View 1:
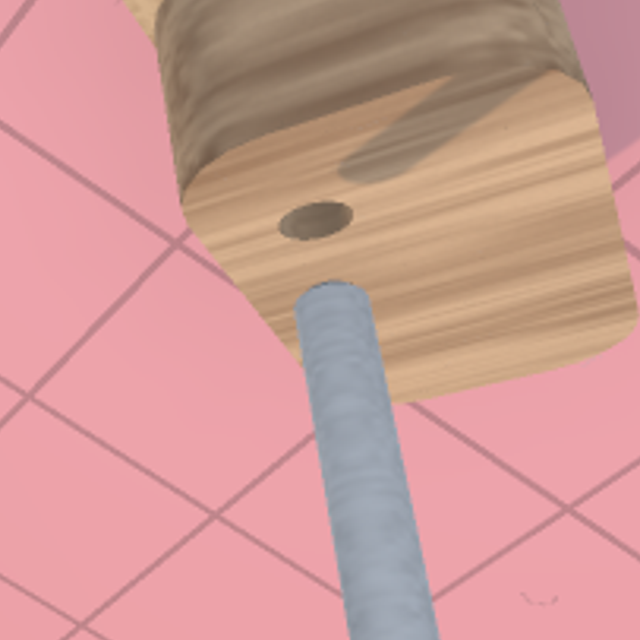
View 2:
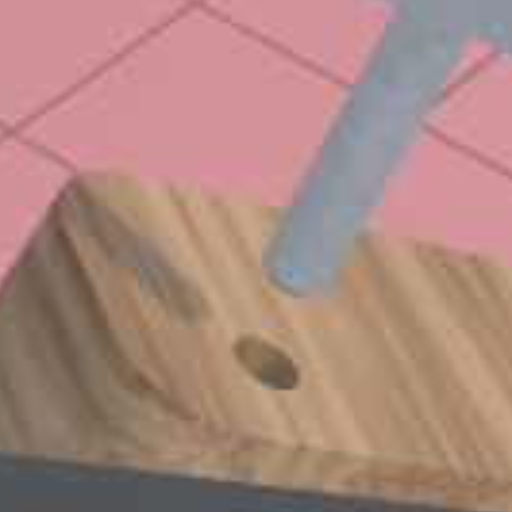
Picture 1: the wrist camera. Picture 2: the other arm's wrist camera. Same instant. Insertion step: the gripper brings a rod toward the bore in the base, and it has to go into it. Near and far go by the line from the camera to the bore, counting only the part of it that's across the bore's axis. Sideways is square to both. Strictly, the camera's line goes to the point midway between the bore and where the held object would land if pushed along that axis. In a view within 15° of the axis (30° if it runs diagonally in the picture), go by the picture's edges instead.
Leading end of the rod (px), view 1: (329, 295)
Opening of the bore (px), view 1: (315, 221)
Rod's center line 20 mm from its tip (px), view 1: (365, 485)
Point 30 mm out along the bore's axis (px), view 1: (375, 507)
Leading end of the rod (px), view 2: (289, 279)
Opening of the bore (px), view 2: (266, 363)
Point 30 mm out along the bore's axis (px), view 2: (436, 130)
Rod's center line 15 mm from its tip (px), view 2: (357, 156)
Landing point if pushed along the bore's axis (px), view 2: (235, 354)
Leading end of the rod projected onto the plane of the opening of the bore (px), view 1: (310, 204)
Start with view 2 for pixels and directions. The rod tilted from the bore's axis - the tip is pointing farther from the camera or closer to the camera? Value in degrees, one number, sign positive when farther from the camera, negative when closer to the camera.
4.8
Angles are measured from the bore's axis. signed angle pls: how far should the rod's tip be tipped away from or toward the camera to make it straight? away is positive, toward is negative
-4.8°
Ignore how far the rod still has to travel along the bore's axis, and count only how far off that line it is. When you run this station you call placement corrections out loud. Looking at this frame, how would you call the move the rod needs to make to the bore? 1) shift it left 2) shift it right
2
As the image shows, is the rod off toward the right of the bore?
No
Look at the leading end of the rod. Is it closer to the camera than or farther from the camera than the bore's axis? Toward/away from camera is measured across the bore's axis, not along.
Closer
